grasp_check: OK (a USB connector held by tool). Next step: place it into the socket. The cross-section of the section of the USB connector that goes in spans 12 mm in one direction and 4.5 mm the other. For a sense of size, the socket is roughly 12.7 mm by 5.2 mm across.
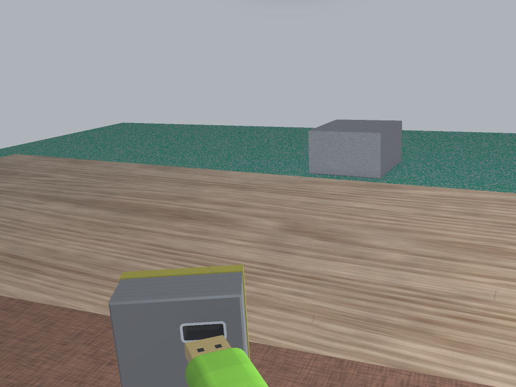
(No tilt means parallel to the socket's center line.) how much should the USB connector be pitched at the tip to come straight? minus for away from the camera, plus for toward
+5°
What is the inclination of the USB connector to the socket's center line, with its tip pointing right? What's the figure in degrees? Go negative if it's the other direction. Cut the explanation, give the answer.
-20
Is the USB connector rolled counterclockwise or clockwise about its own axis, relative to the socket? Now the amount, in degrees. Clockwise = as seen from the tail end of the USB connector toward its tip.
clockwise, 3°
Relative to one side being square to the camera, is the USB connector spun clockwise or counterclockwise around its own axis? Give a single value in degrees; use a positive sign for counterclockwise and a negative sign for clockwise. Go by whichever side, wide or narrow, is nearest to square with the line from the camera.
-23
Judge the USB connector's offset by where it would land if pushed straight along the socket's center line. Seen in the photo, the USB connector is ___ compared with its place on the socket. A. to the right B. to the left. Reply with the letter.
A
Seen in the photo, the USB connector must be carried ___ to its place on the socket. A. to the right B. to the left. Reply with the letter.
B
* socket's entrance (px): [203, 332]
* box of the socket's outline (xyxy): [182, 323, 224, 340]
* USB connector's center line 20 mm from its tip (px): [225, 383]
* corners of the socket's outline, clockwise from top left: [182, 325], [223, 323], [224, 338], [183, 340]
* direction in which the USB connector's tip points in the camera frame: [-0.38, -0.23, 0.90]
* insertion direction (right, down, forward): [-0.02, -0.27, 0.96]
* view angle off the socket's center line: 31°
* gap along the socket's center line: 0.72 cm
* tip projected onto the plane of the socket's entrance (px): [206, 332]
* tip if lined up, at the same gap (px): [201, 344]
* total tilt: 21°
